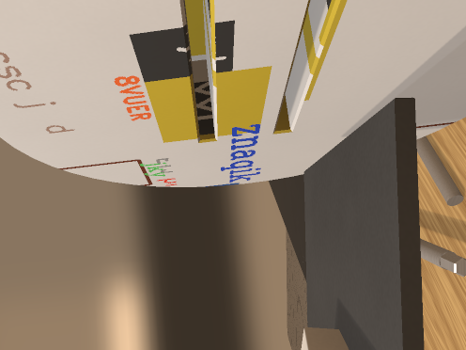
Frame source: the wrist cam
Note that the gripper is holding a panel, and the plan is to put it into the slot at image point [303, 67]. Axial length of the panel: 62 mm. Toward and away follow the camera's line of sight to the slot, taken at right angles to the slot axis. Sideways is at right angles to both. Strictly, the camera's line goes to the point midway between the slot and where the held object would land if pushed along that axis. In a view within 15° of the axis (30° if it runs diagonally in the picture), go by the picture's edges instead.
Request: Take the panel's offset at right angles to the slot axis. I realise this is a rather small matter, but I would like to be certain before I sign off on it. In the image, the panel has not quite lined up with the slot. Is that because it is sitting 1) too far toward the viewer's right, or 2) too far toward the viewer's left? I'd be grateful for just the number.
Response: 1
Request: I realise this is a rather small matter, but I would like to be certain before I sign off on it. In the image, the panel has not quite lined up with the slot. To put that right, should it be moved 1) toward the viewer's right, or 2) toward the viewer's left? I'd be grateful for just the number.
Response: 2
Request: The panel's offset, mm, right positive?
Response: 4.9 mm
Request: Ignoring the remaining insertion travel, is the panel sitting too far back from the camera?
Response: Yes.
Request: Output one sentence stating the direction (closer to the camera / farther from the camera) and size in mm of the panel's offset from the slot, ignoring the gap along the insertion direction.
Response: The panel is 12.0 mm farther from the camera.
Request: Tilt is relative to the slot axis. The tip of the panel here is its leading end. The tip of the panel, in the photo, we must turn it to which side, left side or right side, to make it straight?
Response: left
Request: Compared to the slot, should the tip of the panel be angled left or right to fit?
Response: Left.
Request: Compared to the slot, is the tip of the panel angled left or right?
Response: Right.
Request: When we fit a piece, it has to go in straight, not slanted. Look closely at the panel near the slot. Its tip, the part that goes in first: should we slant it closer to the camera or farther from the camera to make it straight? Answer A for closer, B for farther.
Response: B
